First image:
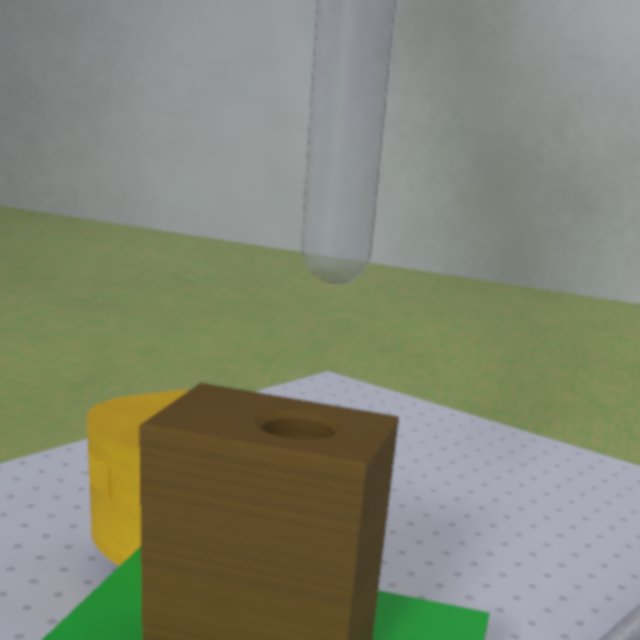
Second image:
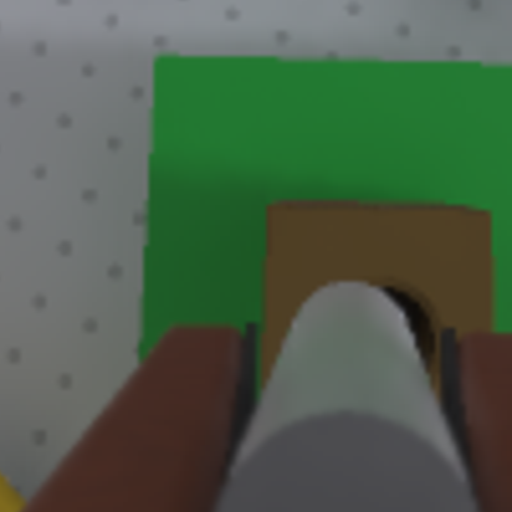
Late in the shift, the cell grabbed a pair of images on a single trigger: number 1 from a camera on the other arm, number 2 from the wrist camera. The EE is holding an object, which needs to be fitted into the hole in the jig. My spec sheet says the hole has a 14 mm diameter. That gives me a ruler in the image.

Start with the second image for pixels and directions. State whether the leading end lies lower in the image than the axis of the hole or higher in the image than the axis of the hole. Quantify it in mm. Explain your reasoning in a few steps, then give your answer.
Leading end at [349, 337], hole at [380, 343]
Gap along the axis ≈ 26.0 mm
Pushed straight in, it lands at [350, 312]
Its miss has a component of 30.9 px up in the image
Scale that way ≈ 8.21 px/mm
Offset = 30.9 / 8.21 = 3.8 mm
=> higher, 3.8 mm
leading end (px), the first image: [333, 282]
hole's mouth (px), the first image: [298, 424]
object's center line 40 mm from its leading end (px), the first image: [354, 25]
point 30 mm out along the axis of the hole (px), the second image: [386, 380]
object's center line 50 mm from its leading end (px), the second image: [348, 427]
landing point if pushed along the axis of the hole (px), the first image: [322, 421]
